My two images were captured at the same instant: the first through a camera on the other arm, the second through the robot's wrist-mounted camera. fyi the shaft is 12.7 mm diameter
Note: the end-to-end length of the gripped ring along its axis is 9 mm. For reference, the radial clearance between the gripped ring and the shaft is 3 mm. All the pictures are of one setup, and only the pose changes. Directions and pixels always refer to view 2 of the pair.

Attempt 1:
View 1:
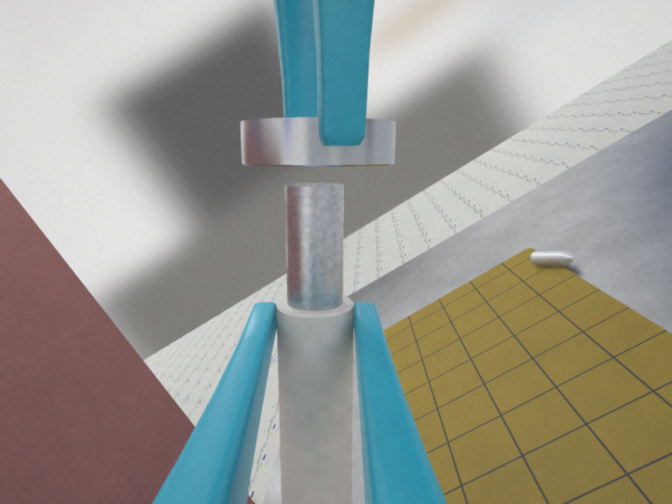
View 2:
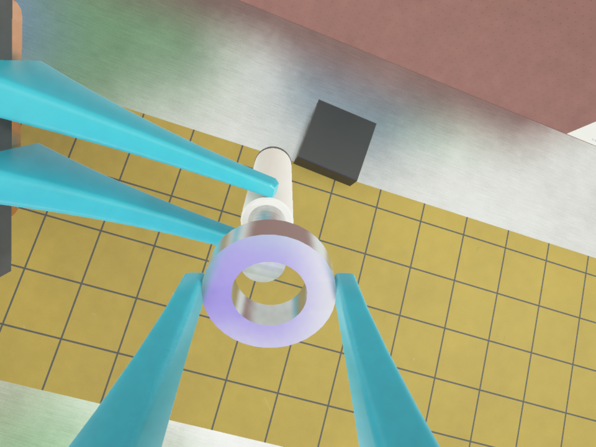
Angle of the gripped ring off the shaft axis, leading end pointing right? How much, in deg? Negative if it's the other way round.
0

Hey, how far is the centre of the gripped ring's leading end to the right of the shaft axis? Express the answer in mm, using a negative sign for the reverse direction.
2.4
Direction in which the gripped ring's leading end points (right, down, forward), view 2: [-0.02, -0.40, 0.91]

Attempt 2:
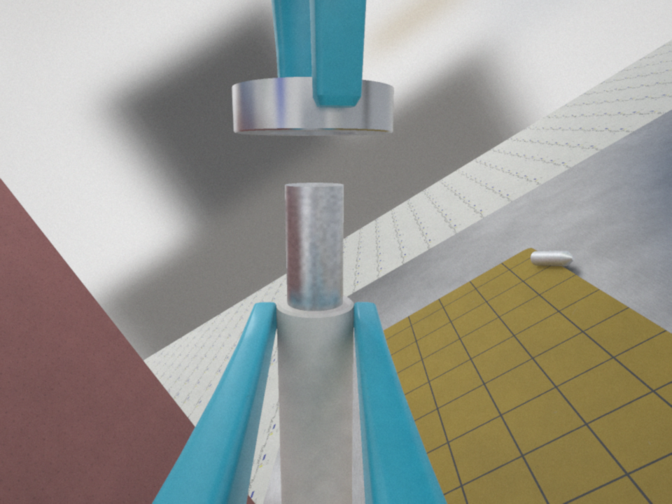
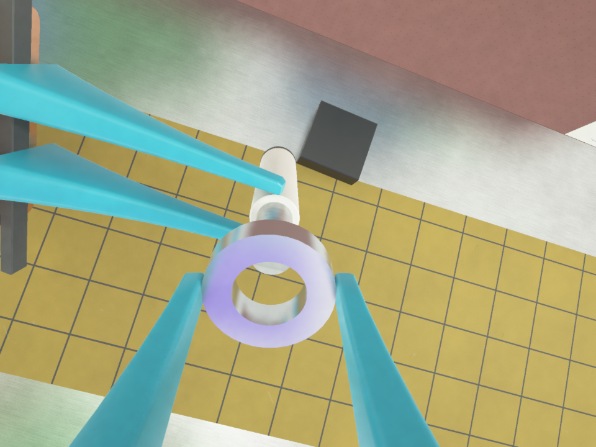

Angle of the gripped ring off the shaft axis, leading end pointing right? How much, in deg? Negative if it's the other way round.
0

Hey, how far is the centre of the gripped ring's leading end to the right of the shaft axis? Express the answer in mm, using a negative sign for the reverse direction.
0.0
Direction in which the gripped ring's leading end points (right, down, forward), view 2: [-0.02, -0.40, 0.91]
